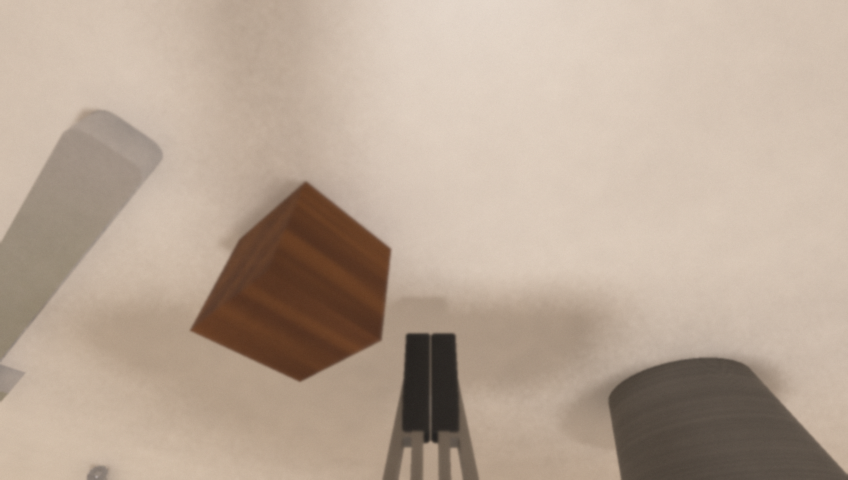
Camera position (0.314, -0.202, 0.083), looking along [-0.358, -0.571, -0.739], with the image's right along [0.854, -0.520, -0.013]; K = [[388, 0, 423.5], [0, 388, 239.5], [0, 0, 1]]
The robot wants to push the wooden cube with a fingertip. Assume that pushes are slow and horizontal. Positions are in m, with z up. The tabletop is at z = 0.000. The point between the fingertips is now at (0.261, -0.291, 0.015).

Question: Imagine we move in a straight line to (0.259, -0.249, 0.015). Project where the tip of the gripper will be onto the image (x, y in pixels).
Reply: (337, 259)

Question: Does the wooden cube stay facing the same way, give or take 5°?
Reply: No

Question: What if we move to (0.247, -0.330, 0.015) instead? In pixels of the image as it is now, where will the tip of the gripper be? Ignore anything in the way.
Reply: (449, 400)

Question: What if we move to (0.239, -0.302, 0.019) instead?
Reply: (391, 382)

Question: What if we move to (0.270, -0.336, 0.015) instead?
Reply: (513, 392)
